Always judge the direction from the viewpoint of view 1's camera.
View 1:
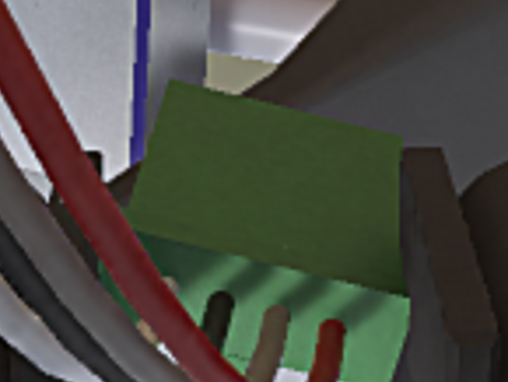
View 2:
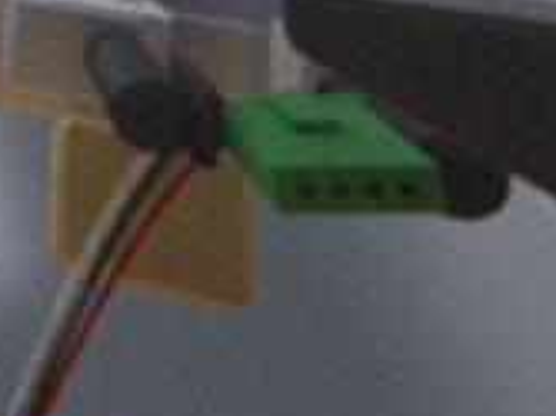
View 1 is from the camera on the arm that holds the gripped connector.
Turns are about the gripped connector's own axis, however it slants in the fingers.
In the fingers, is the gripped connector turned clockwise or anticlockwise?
Clockwise

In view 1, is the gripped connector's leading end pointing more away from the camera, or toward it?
Away
